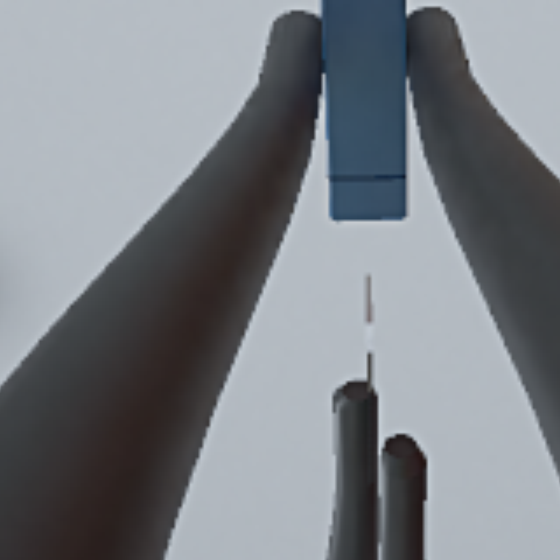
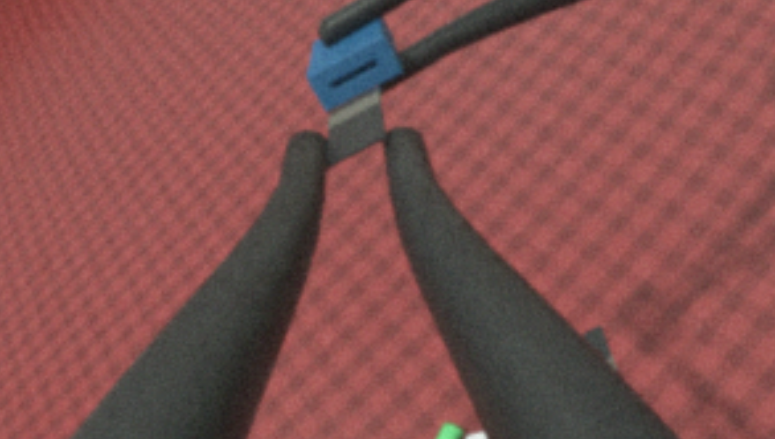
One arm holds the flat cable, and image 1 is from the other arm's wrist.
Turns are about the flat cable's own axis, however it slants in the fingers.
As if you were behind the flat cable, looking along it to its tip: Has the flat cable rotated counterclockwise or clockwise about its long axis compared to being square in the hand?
Counterclockwise

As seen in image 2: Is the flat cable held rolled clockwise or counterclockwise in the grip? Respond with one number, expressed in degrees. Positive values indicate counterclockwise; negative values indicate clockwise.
27
